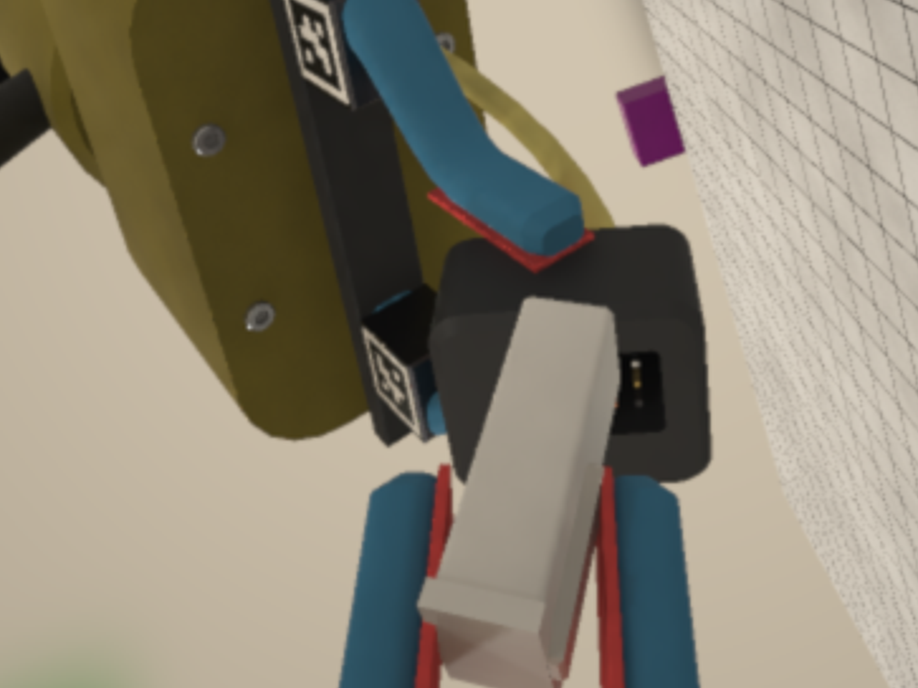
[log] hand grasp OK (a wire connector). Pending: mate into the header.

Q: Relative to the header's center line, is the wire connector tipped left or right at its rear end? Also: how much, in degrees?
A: Left, 14 degrees

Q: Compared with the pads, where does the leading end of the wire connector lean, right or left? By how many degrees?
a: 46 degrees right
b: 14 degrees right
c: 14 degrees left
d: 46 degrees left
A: b

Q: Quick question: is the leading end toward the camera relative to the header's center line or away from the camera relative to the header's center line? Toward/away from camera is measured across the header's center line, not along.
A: Toward

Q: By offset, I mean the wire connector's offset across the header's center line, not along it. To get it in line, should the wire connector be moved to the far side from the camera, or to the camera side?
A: To the far side from the camera, 19 mm.

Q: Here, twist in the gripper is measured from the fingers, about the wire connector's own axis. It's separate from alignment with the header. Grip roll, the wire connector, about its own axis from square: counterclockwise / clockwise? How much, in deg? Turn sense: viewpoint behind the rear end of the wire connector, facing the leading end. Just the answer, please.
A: Counterclockwise, 8 degrees

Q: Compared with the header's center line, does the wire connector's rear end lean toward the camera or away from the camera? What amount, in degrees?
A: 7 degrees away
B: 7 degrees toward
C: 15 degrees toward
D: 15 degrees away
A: D

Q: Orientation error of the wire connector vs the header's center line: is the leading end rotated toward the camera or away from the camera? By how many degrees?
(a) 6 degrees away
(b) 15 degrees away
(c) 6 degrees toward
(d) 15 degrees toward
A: d

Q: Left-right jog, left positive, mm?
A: -5 mm

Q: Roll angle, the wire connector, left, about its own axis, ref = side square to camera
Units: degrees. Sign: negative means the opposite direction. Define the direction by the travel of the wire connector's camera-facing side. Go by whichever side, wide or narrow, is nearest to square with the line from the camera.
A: 14
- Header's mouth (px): [625, 394]
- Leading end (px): [573, 339]
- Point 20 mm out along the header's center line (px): [635, 547]
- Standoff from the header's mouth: 12 mm
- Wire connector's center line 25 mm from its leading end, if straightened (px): [574, 576]
